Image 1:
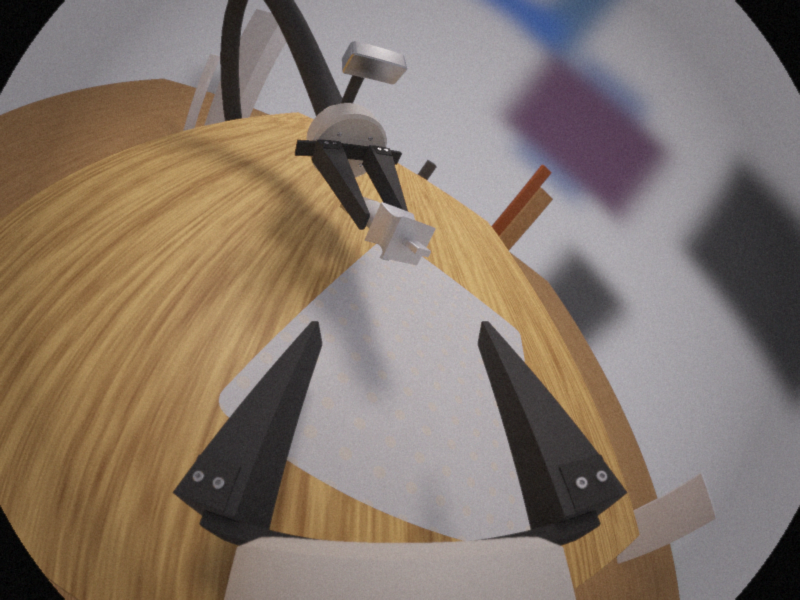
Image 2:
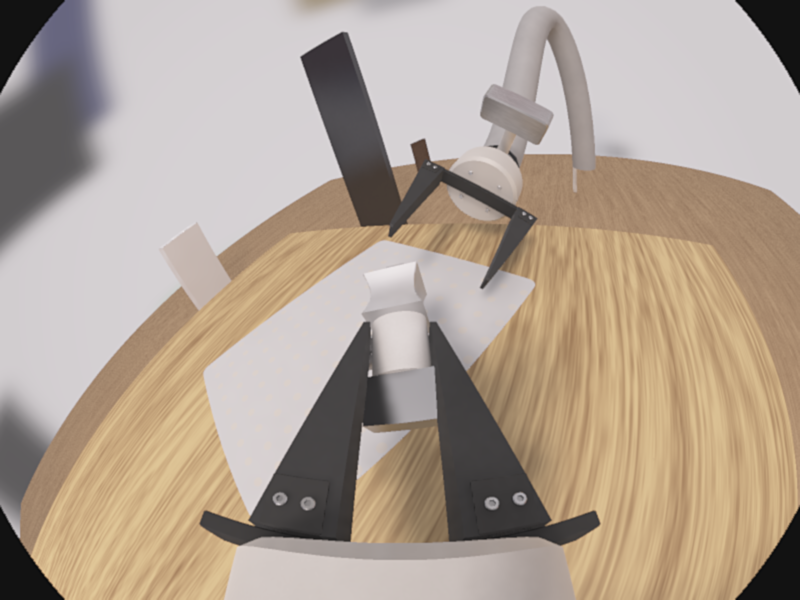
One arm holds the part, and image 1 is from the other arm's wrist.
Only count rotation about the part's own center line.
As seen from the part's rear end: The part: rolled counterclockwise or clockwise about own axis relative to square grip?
counterclockwise

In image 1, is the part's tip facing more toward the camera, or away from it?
toward

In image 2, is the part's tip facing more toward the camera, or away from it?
away
